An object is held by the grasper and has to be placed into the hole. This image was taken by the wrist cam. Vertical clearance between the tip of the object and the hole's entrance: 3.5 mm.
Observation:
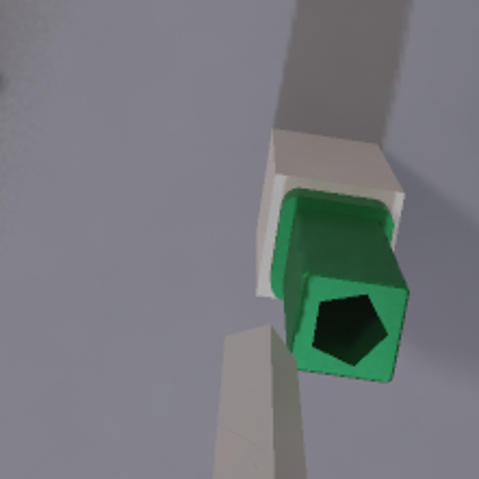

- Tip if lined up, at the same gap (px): (350, 337)
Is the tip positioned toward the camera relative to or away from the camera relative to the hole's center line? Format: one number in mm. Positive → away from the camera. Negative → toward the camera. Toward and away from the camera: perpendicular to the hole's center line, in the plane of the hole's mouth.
2
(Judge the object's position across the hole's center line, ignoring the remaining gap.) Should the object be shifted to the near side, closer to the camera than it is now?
Yes
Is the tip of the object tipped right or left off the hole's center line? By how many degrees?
0°
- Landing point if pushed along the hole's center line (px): (257, 349)
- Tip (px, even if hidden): (257, 357)
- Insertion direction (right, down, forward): [0.00, -0.27, 0.96]
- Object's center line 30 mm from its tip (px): (256, 452)
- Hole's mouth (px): (348, 328)
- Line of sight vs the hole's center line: 19°
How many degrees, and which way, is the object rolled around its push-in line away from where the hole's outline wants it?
7° counterclockwise.
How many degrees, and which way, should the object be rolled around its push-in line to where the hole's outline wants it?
7° clockwise.
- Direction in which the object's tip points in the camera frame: [0.00, -0.27, 0.96]
